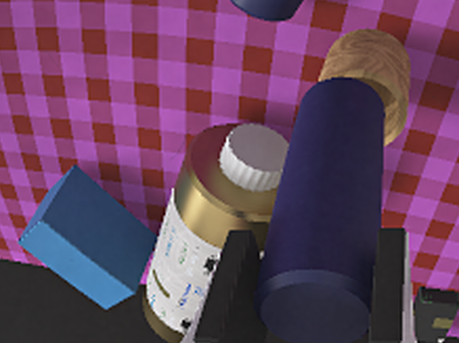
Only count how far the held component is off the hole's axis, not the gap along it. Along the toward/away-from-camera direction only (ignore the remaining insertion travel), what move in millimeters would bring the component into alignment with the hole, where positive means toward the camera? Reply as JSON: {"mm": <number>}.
{"mm": -6.3}
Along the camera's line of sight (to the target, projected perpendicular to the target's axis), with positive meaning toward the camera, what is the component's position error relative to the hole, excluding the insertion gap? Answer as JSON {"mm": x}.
{"mm": 6.3}
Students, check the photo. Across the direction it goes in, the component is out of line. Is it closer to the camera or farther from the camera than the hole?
Closer
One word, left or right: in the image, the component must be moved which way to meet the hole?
right
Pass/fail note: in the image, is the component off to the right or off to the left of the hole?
Off to the left
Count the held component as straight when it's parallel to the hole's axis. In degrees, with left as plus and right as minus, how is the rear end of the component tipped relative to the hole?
-2°
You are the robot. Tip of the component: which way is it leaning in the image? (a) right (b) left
b
